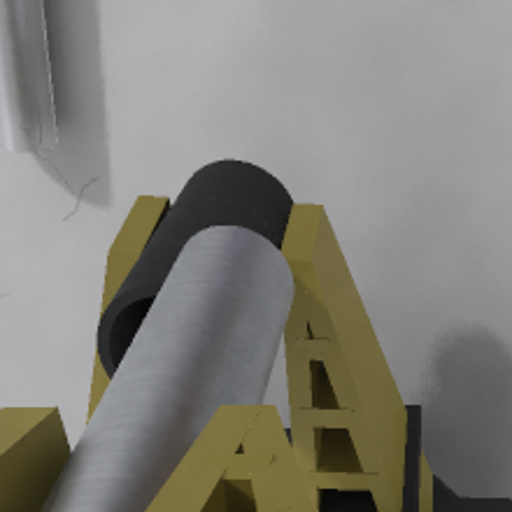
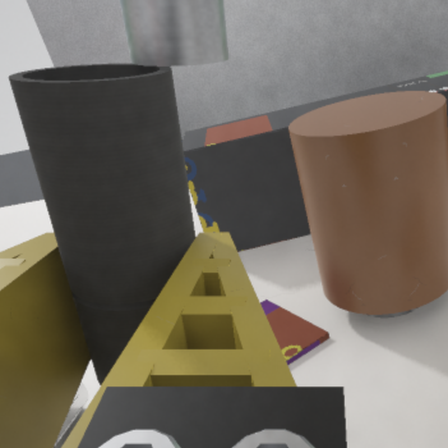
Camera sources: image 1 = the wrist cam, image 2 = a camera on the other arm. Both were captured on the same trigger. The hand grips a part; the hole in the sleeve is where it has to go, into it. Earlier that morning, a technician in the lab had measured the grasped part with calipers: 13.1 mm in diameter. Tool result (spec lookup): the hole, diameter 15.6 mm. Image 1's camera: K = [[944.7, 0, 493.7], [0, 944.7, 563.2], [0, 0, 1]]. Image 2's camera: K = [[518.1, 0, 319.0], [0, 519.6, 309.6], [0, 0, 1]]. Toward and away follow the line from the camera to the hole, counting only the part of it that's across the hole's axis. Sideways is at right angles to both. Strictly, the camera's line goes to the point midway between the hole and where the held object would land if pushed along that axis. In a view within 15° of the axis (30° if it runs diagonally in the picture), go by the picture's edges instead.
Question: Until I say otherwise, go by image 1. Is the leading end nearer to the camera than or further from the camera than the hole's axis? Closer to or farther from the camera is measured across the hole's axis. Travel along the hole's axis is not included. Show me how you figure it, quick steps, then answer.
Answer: Image 1: leading end at (236, 281), hole at (176, 356)
Image 2: leading end at (180, 60), hole at (93, 71)
Let g be the gap along the axis, d the offset away from image 1's camera, and s the offset to the right in image 1
s ≈ 2.6 mm
In image 1 it looks -10.6 mm out along the axis: 0.53 g + 0.84 d - 0.02 s = -10.6
In image 2 it looks 0.9 mm out along the axis: 1.0 g - 0.06 d - 0.08 s = 0.9
Solving: g = 0.3 mm, d = -12.8 mm
So: Nearer
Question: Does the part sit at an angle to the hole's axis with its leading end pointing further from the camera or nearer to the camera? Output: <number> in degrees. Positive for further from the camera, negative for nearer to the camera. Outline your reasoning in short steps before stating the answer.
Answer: Leading end at (236, 281)
30 mm back along its center line: (175, 428)
If it were straight, that would be at (175, 423)
The difference has a component of 4.0 px further from the camera
At about 9.03 px/mm, that's 4.0 / 9.03 = 0.4 mm
Its back end leans asin(0.4 / 30) = 1° that way, so its leading end points nearer to the camera
So: -1
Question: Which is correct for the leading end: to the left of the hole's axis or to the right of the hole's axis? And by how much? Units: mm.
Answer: Right, 2.6 mm
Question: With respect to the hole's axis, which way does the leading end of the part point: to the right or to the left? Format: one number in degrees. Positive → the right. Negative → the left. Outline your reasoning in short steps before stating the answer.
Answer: Leading end at (236, 281)
30 mm back along its center line: (175, 428)
If it were straight, that would be at (175, 423)
The difference has a component of 1.8 px to the right
At about 11.87 px/mm, that's 1.8 / 11.87 = 0.2 mm
Its back end leans asin(0.2 / 30) = 0° that way
So: 0
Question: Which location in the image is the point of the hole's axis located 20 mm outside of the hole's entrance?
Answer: (132, 449)
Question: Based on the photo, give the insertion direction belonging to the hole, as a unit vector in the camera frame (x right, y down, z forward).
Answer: [-0.03, -0.65, 0.76]
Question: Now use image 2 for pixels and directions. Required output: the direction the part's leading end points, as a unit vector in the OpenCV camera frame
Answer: [0.01, 0.85, 0.53]
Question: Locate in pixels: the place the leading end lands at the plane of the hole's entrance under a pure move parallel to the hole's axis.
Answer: (181, 62)
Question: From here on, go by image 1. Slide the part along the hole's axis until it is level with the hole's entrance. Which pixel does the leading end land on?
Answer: (236, 280)
